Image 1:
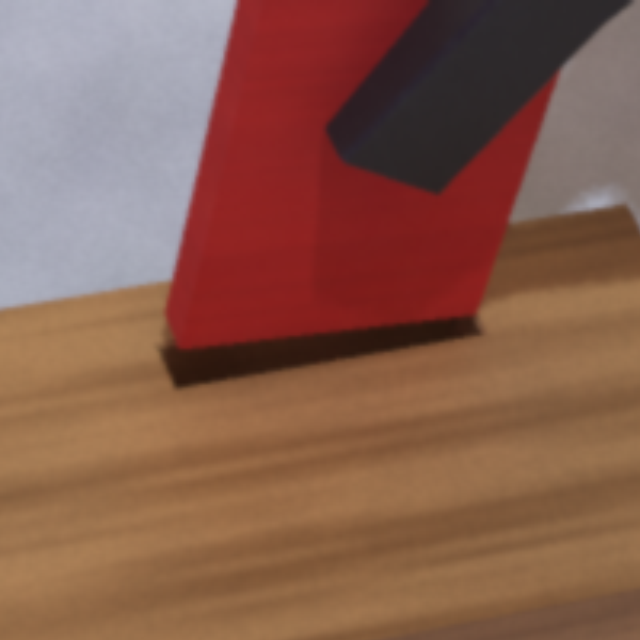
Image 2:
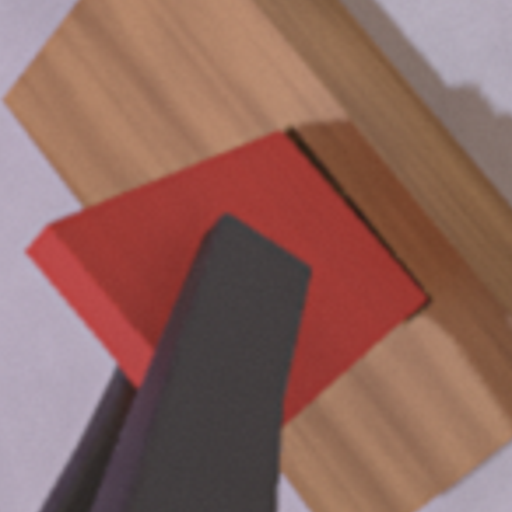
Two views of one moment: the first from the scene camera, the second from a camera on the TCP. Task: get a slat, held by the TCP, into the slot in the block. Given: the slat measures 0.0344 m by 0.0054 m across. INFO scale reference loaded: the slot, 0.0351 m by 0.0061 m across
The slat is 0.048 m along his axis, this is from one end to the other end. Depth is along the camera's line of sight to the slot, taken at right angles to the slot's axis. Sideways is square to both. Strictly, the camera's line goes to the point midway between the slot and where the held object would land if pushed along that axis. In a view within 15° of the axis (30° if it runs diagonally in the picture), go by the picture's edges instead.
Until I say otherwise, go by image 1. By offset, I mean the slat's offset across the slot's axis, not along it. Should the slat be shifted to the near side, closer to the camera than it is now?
Yes
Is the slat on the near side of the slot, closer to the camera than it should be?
No
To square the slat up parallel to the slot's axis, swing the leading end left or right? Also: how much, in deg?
right, 4°
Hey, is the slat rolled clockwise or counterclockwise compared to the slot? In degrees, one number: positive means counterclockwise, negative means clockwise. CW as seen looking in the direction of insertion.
0
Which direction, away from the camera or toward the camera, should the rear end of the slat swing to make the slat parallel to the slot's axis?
toward
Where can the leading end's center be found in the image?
(321, 315)
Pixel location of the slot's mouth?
(321, 338)
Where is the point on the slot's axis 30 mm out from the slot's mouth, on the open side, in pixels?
(362, 129)
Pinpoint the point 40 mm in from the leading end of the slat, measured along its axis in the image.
(406, 20)
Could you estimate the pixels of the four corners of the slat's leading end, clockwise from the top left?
(163, 314), (458, 280), (476, 315), (179, 350)
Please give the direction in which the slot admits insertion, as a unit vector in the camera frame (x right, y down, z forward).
[-0.05, 0.59, 0.81]
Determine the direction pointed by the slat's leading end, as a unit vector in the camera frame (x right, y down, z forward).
[-0.12, 0.60, 0.79]
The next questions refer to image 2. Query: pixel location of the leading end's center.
(343, 223)
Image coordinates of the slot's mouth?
(347, 223)
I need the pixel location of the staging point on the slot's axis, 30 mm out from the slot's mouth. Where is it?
(224, 280)
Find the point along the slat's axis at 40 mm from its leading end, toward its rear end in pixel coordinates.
(178, 325)
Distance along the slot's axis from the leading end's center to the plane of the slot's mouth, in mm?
2.5 mm
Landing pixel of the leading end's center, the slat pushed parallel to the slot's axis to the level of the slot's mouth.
(351, 219)
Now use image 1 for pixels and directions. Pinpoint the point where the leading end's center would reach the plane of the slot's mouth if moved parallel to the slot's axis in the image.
(318, 331)
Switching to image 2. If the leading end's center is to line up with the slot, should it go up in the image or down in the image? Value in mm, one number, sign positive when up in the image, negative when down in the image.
-0.3
